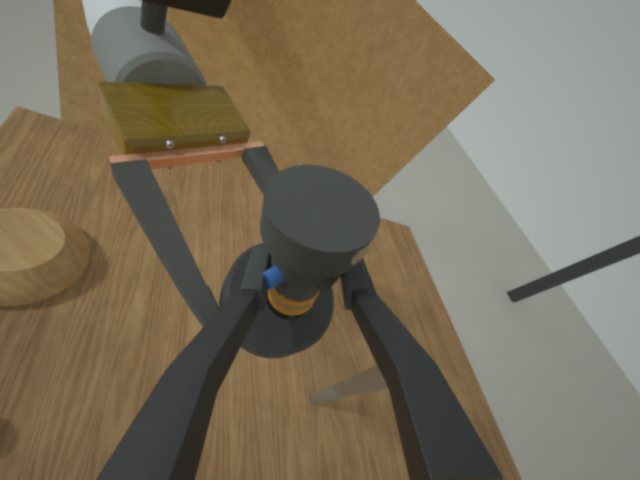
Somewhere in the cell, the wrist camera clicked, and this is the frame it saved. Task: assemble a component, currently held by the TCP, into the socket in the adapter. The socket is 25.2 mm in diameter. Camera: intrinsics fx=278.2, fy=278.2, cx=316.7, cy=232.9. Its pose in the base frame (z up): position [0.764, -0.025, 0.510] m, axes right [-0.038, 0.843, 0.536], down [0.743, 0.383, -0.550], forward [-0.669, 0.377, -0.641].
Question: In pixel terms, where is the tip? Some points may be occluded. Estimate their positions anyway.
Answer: [291, 293]
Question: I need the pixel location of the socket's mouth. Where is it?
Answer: [288, 295]
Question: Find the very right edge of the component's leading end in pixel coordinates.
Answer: [313, 294]
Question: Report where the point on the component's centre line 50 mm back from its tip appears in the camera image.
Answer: [312, 234]
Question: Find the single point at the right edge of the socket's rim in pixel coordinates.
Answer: [309, 299]
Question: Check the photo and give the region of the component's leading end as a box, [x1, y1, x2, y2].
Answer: [268, 273, 313, 315]
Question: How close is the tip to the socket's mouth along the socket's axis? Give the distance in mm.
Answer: 4.6 mm
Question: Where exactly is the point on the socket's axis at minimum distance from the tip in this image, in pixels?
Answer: [291, 293]
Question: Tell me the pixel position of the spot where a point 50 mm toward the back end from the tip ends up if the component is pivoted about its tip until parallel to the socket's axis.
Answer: [338, 252]
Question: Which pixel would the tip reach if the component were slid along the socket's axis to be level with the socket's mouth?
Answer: [288, 296]
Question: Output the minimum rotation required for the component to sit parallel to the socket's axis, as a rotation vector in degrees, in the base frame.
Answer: [-13, 6, 2]
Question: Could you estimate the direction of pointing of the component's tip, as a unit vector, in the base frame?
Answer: [-0.03, 0.32, -0.95]
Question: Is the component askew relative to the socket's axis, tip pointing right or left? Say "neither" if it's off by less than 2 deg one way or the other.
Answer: Right
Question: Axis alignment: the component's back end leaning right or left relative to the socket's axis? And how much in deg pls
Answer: Left, 12 deg
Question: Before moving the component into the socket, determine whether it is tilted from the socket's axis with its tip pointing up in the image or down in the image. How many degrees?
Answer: Down, 7 deg
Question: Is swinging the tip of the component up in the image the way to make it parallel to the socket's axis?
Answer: Yes
